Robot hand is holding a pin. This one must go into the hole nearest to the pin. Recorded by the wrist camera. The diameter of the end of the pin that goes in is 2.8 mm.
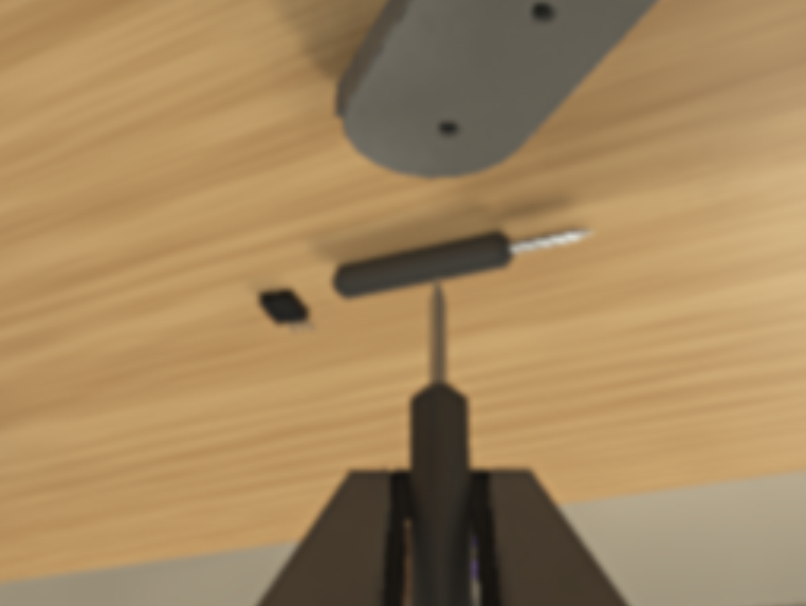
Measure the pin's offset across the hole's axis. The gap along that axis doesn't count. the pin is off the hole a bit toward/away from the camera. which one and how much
toward, 2.1 mm

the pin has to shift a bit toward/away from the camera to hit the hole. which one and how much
away, 2.1 mm

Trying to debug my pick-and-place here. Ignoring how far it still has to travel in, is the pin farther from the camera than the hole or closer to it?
Closer

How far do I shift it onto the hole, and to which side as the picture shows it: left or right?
2.1 mm to the right

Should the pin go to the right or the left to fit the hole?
It should go to the right.
